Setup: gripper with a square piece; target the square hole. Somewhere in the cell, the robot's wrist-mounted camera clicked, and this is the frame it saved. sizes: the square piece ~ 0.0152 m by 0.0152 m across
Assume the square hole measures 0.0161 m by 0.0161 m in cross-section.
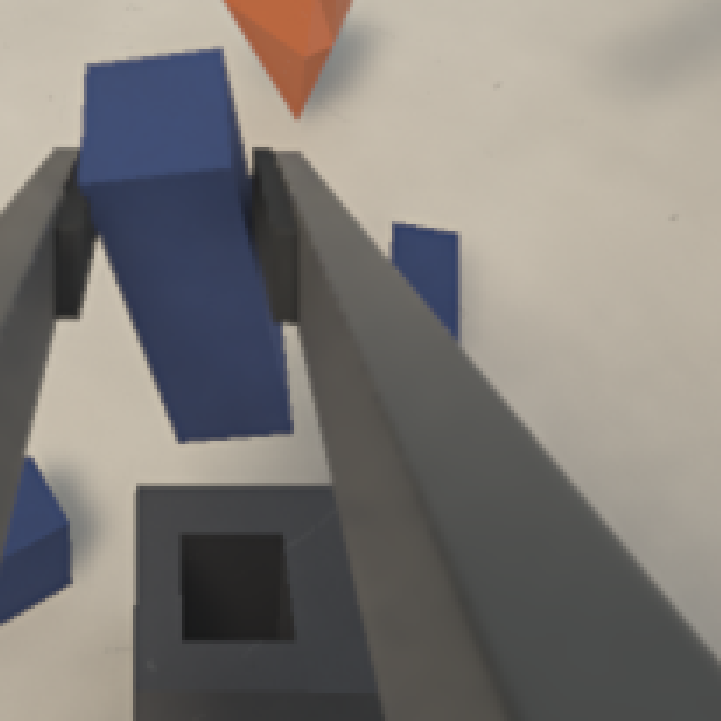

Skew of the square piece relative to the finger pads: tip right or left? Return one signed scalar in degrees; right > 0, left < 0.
10
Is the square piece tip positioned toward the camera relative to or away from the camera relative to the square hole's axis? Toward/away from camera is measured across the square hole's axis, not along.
toward
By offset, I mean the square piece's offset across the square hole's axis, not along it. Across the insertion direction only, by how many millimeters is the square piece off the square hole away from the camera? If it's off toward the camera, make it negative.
-0.8 mm
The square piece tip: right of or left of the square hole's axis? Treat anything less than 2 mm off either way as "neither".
neither
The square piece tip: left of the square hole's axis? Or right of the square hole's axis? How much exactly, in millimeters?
1.3 mm left
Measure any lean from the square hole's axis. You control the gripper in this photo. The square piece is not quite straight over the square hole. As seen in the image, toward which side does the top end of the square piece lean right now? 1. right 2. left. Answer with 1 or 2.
2
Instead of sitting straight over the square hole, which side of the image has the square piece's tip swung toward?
Right
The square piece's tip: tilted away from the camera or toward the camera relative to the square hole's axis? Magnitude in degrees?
18° away
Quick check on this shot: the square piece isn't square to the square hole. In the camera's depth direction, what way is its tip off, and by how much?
Away from the camera, 18°
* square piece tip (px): x=232, y=380
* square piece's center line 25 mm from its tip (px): x=203, y=281
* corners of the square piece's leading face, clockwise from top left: x=175, y=330, x=282, y=320, x=294, y=434, x=178, y=444
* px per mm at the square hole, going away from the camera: 6.7
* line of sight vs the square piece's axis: 26°
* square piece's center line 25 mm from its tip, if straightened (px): x=236, y=230
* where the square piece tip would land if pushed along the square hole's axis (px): x=226, y=590
